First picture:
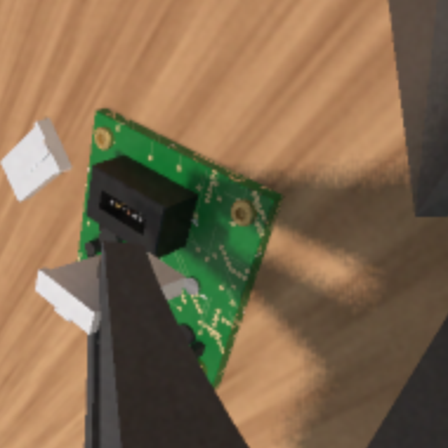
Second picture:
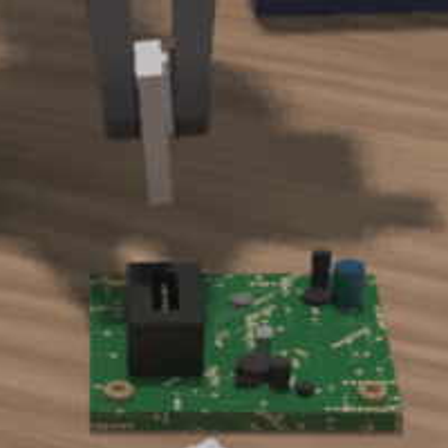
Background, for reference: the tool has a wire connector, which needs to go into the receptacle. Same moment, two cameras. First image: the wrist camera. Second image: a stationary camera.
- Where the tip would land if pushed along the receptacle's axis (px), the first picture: (192, 253)
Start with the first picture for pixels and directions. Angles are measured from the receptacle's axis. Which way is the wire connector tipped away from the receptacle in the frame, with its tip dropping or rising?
dropping
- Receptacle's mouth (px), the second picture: (165, 291)
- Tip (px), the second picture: (160, 188)
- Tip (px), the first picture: (158, 268)
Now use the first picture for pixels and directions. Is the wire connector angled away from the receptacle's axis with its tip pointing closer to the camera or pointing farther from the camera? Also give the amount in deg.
Farther, 4°
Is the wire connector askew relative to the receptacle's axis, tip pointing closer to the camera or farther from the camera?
Farther
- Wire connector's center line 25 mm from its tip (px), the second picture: (149, 70)
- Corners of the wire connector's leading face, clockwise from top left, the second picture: (148, 172), (170, 170), (172, 204), (149, 206)
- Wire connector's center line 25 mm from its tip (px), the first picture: (73, 297)
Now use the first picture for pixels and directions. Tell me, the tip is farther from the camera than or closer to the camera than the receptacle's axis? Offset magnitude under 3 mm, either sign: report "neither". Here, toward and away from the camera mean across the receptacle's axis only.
Closer
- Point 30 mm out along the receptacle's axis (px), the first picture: (26, 249)
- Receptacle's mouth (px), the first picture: (121, 212)
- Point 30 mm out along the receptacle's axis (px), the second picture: (168, 147)
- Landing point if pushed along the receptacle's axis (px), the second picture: (158, 238)
